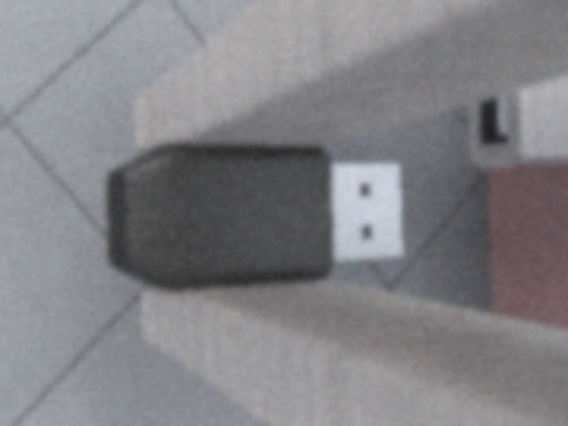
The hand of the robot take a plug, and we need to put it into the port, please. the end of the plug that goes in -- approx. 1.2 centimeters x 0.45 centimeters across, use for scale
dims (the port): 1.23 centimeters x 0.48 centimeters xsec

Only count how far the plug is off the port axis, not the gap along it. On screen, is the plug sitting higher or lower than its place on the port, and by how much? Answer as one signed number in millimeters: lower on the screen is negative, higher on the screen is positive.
-14.7 mm

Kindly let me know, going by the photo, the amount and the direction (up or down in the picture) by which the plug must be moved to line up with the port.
Up, 14.7 mm
